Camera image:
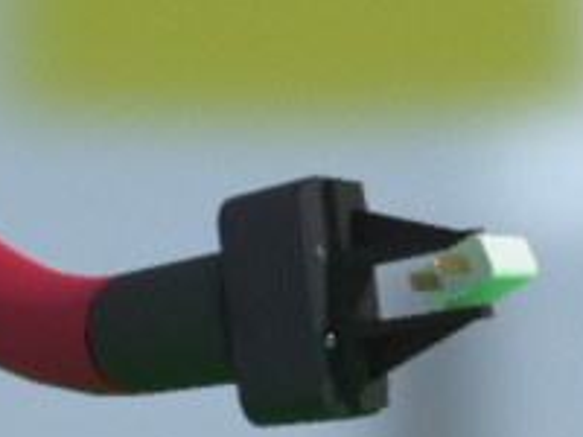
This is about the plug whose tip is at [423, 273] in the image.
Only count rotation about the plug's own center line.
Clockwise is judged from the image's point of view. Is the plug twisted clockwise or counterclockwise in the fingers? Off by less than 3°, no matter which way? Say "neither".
counterclockwise
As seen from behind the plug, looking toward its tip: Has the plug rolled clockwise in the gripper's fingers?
yes
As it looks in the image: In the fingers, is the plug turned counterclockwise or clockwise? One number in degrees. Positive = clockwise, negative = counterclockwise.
-19
